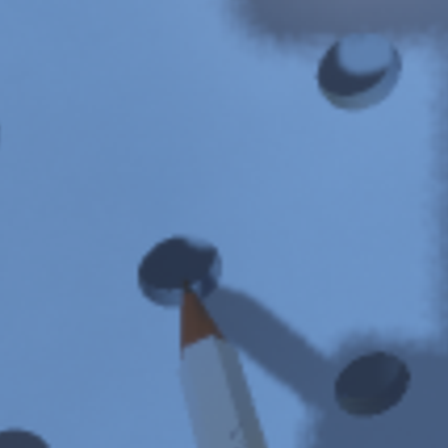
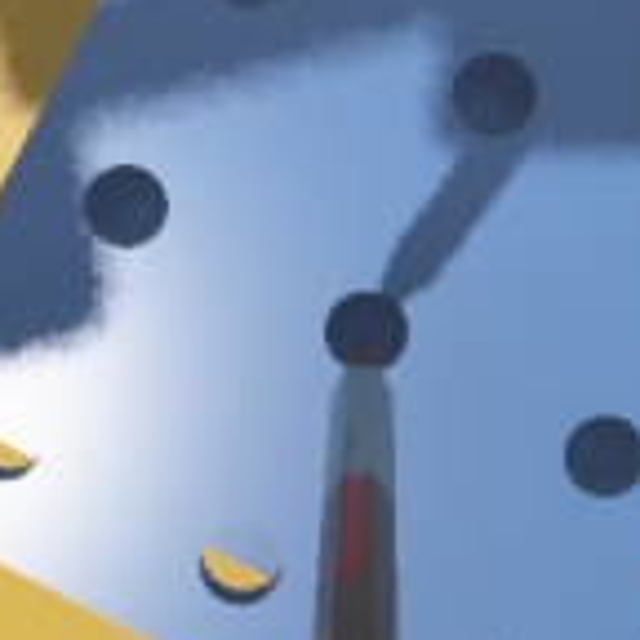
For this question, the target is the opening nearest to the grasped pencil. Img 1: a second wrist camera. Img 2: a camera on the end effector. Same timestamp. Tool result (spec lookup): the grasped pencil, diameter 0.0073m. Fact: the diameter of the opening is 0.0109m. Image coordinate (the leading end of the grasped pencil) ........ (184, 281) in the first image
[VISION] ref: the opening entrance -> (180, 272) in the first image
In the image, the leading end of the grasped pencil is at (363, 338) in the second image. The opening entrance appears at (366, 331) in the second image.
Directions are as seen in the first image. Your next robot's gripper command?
It's lined up and straight, so guide it straight in.
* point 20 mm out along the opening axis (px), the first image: (208, 368)
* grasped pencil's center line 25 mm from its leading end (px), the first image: (220, 408)
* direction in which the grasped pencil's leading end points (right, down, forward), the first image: [-0.29, -0.41, 0.86]
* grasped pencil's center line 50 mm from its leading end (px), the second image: (358, 539)
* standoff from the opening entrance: 2.4 mm
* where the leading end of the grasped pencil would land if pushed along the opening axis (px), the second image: (364, 331)
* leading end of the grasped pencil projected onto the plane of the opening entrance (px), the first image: (181, 270)
